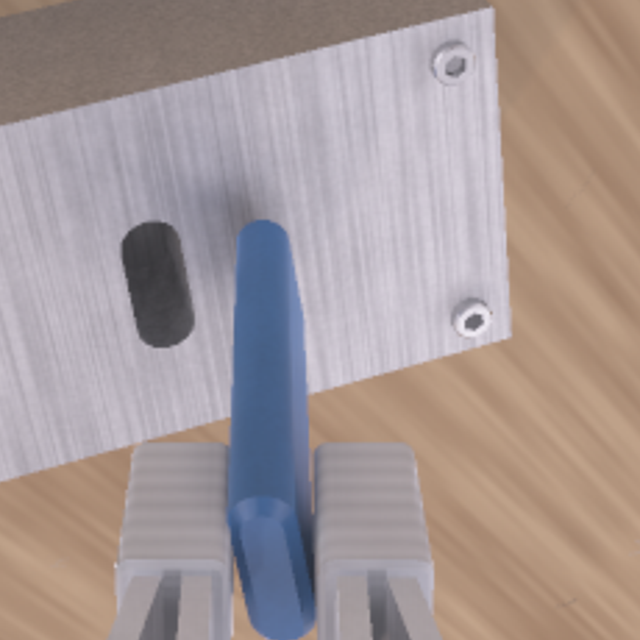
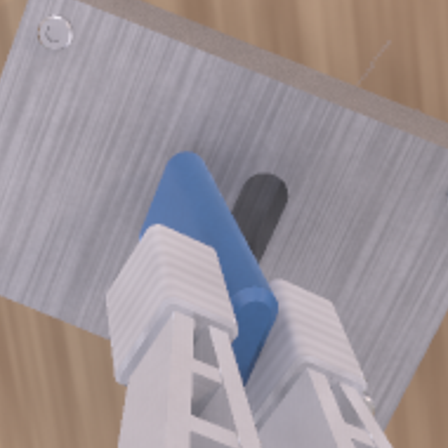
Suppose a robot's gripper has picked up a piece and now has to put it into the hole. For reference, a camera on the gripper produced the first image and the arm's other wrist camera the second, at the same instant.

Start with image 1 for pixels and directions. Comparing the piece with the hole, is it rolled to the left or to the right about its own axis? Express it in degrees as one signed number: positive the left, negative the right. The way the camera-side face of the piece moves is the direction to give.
2

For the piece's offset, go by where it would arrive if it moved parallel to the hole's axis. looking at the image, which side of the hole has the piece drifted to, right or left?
right

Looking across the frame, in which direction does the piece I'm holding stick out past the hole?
To the right.

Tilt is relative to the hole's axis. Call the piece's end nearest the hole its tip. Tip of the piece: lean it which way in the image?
Left

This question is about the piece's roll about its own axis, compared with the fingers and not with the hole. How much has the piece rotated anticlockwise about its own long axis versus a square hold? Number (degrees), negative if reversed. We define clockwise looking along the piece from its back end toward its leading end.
9

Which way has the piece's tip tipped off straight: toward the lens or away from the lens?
Away from the lens, by 5°.

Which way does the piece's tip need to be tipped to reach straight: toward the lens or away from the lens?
Toward the lens, by 5°.
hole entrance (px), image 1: (158, 286)
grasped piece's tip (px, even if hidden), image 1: (270, 276)
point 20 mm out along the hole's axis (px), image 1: (195, 396)
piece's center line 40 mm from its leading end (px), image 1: (272, 536)
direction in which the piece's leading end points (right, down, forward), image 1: [0.02, -0.43, 0.90]
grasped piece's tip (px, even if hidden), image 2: (170, 201)
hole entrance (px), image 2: (249, 228)
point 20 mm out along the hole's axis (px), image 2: (249, 271)
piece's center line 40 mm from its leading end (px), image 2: (226, 335)
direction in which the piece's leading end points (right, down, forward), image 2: [-0.09, -0.40, 0.91]
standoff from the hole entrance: 3.4 mm
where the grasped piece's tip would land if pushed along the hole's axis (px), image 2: (172, 195)
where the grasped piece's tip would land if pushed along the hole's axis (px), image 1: (263, 260)

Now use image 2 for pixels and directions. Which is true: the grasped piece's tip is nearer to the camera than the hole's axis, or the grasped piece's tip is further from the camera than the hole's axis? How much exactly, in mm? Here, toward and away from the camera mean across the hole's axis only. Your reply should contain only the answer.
nearer, 3.9 mm
